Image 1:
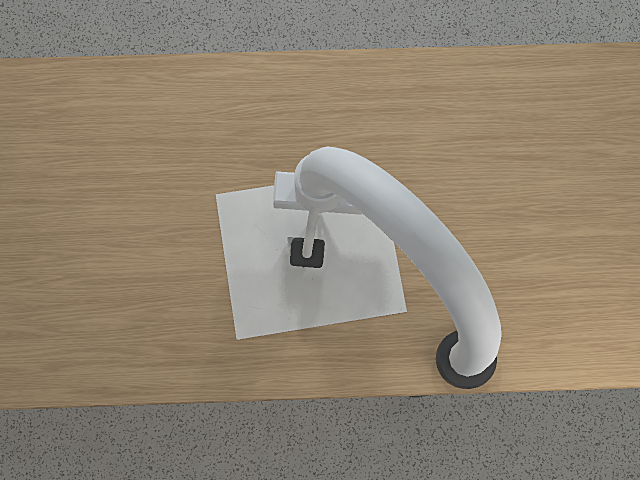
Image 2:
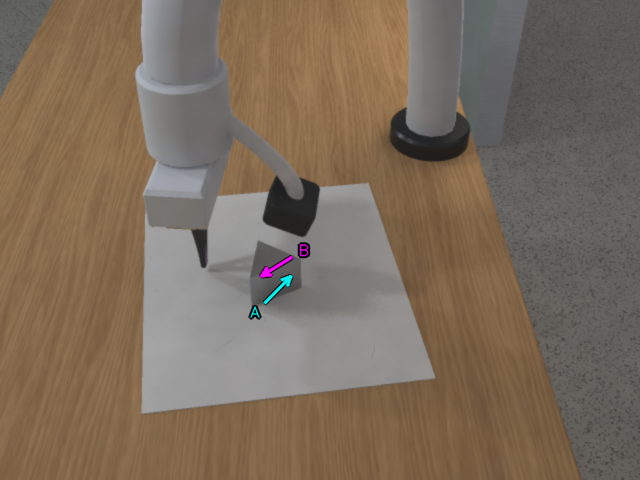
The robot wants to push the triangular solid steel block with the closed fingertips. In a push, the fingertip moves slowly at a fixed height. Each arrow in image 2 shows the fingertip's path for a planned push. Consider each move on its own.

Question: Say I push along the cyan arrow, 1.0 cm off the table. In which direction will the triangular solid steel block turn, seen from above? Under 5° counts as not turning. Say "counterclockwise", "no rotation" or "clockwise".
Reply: counterclockwise

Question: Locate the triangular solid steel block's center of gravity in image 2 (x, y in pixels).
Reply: (270, 273)

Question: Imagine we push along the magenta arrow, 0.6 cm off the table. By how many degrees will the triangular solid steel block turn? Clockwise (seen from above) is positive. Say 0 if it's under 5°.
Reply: -37
